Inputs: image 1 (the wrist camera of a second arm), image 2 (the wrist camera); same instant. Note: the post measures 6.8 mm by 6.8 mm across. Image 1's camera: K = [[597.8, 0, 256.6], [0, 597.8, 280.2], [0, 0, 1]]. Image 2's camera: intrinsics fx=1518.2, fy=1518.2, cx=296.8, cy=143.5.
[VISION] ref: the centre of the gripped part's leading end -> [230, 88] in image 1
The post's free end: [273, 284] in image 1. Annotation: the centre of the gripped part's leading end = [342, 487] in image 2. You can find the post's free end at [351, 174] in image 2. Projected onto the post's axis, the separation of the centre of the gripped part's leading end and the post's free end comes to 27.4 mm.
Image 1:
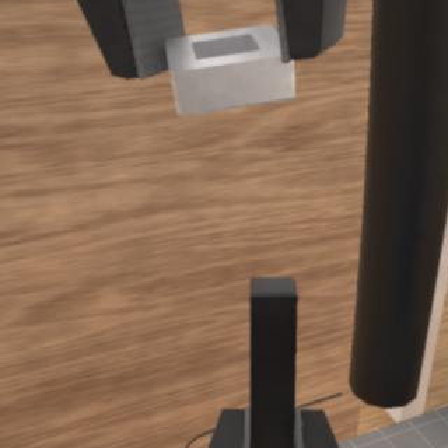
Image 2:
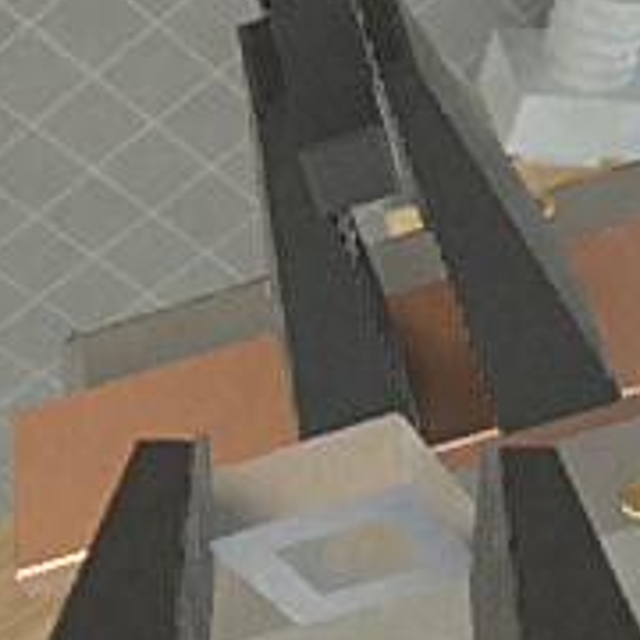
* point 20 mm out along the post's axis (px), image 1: [274, 144]
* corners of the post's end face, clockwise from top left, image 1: [253, 276], [292, 276], [294, 292], [252, 292]
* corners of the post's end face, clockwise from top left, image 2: [304, 155], [376, 132], [396, 192], [326, 214]
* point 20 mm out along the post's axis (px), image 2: [388, 336]
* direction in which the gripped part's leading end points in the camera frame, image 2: [-0.08, -0.73, 0.67]
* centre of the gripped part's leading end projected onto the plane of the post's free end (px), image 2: [301, 241]
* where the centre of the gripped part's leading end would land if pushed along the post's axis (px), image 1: [233, 297]
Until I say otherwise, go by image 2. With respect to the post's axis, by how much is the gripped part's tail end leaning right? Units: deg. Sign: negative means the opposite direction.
-3
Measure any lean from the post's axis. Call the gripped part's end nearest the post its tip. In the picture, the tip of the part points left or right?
right
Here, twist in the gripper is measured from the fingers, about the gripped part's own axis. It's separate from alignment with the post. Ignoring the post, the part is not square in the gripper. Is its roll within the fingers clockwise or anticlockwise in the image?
Anticlockwise
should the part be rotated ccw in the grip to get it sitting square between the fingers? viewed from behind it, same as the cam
no
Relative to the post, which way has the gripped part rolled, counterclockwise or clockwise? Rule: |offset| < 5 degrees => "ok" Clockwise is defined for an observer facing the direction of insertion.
counterclockwise
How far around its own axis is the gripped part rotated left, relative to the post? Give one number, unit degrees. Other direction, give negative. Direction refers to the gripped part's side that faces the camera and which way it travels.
9
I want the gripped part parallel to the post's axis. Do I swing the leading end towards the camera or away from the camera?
away
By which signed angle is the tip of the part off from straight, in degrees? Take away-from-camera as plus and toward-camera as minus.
-15°
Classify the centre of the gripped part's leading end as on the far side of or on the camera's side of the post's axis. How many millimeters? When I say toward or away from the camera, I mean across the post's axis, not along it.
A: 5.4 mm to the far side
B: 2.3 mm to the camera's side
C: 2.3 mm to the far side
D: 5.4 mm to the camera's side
A
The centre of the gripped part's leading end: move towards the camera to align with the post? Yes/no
yes
